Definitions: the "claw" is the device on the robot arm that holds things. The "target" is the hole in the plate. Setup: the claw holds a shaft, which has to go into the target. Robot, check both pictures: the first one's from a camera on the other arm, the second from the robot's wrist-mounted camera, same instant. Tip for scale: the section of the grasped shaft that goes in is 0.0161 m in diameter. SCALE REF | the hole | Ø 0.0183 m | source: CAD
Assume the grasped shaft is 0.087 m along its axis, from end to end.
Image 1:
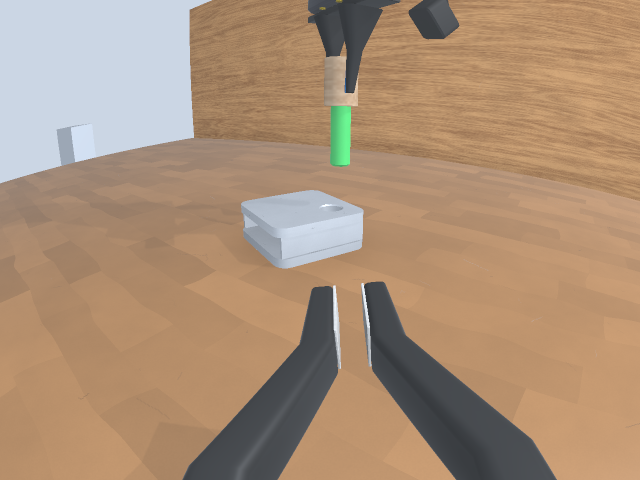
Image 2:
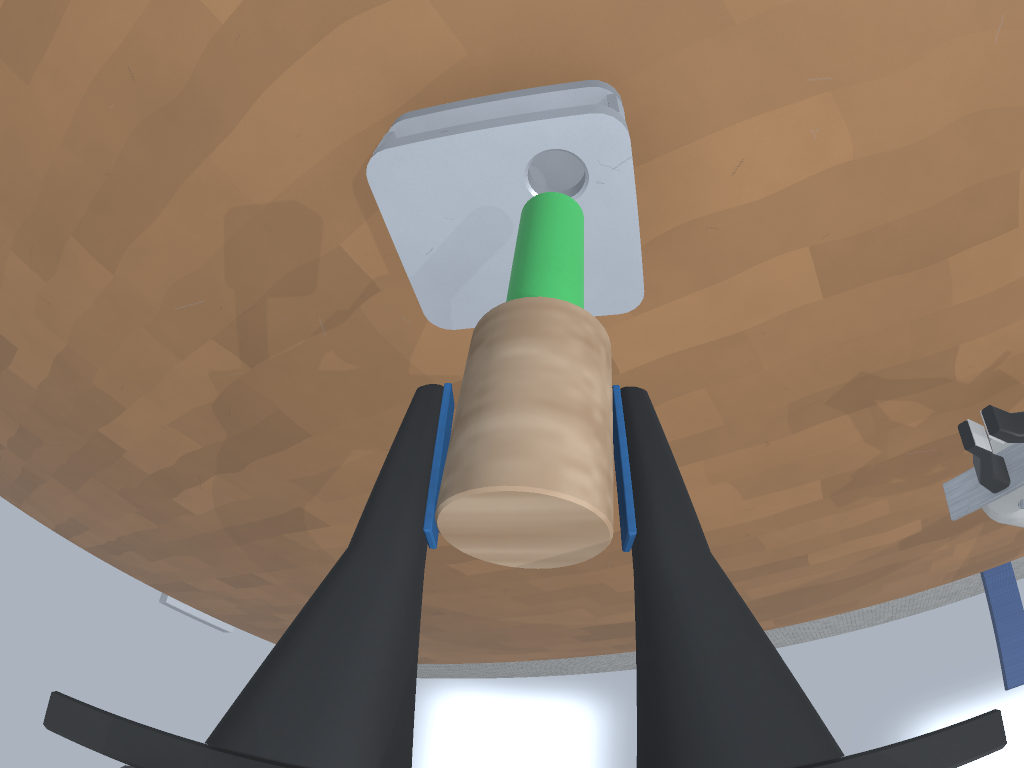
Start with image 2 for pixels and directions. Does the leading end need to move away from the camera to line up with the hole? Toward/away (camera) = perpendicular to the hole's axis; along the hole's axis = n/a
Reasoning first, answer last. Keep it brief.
Image 2: leading end at (552, 216), hole at (556, 177)
Image 1: leading end at (339, 165), hole at (331, 207)
Let g be the gap along the axis, d the offset away from image 2's camera, and s the offset to the right in image 2
s ≈ -0.5 mm
In image 2 it looks 10.0 mm out along the axis: 0.48 g + 0.88 d = 10.0
In image 1 it looks 34.7 mm out along the axis: 0.95 g - 0.11 d - 0.28 s = 34.7
Solving: g = 35.5 mm, d = -8.0 mm
Answer: yes

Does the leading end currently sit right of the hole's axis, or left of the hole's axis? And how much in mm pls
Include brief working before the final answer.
Leading end at (552, 216), hole at (556, 177)
Gap along the axis ≈ 35.3 mm
Pushed straight in, it lands at (555, 155)
Its miss has a component of 1.6 px left
Scale that way ≈ 3.24 px/mm
Offset = 1.6 / 3.24 = 0.5 mm
Answer: left, 0.5 mm

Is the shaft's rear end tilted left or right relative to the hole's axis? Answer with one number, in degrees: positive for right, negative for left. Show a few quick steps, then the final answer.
Leading end at (552, 216)
50 mm back along its center line: (540, 354)
If it were straight, that would be at (543, 358)
The difference has a component of 3.7 px left
At about 5.29 px/mm, that's 3.7 / 5.29 = 0.7 mm
Its rear end leans asin(0.7 / 50) = 1° that way, so its leading end points right
Answer: -1

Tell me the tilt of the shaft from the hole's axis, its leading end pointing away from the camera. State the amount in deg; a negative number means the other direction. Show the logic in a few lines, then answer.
Leading end at (552, 216)
50 mm back along its center line: (540, 354)
If it were straight, that would be at (543, 358)
The difference has a component of 3.6 px towards the camera
At about 3.61 px/mm, that's 3.6 / 3.61 = 1.0 mm
Its rear end leans asin(1.0 / 50) = 1° that way, so its leading end points away from the camera
Answer: +1

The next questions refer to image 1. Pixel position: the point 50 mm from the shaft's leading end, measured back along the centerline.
(340, 104)

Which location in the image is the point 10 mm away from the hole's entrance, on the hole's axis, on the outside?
(331, 196)

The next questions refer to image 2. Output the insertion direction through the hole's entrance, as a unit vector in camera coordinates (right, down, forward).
[0.09, -0.76, 0.64]

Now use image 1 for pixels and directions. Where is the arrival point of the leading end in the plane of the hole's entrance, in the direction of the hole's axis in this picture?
(339, 206)
